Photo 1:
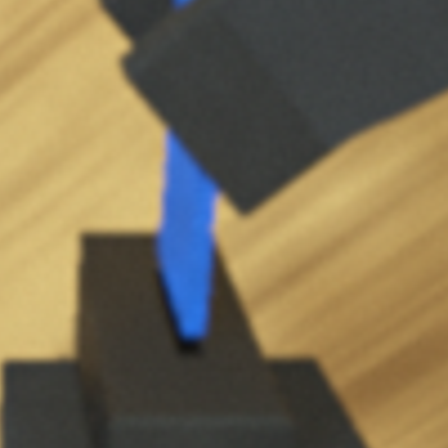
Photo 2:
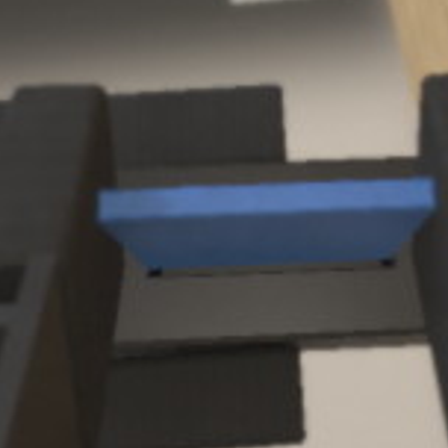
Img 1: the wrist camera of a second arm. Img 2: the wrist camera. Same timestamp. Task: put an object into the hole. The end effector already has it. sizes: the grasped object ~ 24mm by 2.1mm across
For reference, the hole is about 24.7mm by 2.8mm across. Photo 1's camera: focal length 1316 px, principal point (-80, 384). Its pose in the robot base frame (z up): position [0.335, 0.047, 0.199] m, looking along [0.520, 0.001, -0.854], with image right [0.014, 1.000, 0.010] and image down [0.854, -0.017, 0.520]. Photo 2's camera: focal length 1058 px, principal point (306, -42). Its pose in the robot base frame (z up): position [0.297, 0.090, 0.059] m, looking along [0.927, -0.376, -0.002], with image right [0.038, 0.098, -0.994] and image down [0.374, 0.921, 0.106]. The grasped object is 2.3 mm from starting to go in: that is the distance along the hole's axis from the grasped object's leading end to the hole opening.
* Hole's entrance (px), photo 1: (177, 308)
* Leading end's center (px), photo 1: (179, 291)
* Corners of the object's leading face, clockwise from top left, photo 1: (157, 252), (175, 252), (203, 336), (183, 336)
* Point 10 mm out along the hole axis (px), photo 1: (184, 226)
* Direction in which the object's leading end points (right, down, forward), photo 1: [0.01, 0.89, 0.46]
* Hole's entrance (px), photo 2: (271, 257)
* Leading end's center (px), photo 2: (268, 253)
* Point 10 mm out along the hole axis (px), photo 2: (271, 244)
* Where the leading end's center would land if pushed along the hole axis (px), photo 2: (268, 256)
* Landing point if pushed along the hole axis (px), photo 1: (177, 309)
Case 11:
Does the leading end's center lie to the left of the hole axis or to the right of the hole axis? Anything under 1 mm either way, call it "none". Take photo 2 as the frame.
none
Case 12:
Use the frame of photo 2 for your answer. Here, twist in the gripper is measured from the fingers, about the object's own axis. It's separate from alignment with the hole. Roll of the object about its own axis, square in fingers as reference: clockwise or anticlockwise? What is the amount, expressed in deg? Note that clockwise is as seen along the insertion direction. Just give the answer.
0°
